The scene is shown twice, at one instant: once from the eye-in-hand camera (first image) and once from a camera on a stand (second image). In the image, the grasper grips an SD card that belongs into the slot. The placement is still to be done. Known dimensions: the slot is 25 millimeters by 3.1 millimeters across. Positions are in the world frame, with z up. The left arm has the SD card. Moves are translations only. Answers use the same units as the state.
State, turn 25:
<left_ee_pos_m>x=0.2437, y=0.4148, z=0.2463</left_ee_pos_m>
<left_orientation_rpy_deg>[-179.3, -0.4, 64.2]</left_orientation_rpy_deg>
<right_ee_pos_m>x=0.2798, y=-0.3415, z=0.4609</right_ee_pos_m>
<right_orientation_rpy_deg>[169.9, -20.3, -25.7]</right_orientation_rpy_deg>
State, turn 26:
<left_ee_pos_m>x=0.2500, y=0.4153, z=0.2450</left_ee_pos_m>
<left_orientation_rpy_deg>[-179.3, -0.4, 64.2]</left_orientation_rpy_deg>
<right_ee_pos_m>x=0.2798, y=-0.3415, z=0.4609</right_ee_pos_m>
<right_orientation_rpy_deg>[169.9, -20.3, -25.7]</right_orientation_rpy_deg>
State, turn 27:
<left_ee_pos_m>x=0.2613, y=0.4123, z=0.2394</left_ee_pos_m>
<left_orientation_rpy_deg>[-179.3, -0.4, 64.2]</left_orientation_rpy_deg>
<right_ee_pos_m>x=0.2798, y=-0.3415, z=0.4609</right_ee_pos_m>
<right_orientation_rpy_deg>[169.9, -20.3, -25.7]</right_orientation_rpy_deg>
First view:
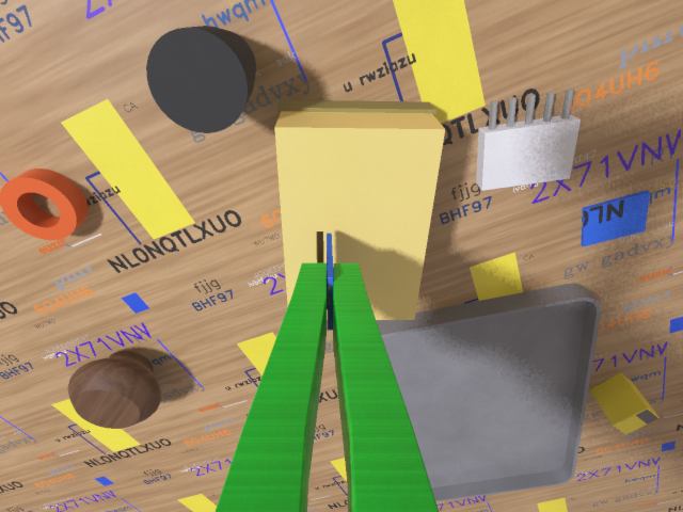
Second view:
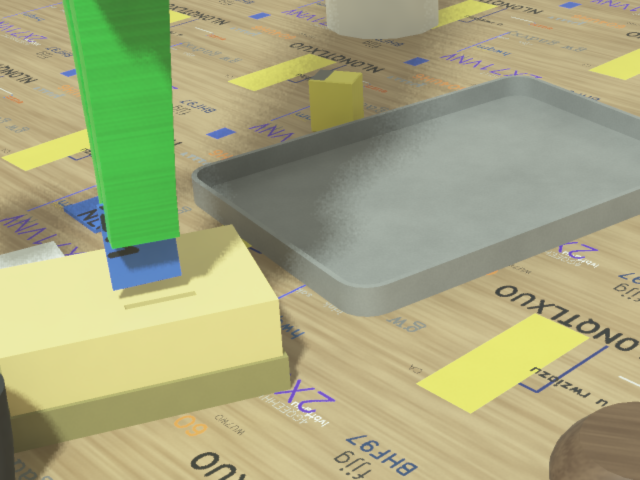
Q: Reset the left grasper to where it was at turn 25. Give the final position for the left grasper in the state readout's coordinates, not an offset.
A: x=0.2437, y=0.4148, z=0.2463
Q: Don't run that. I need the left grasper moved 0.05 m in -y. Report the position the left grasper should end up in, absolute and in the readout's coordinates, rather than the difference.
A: x=0.2613, y=0.3623, z=0.2394
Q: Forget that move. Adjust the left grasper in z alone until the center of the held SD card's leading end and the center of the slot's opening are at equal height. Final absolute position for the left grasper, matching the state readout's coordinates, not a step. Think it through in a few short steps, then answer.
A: Now at x=0.2613, y=0.4123, z=0.2394
Move by x=0.0000, y=0.0000, z=-0.0059
x: 0.2613 + 0.0000 = 0.2613
y: 0.4123 + 0.0000 = 0.4123
z: 0.2394 - 0.0059 = 0.2335
=> x=0.2613, y=0.4123, z=0.2335
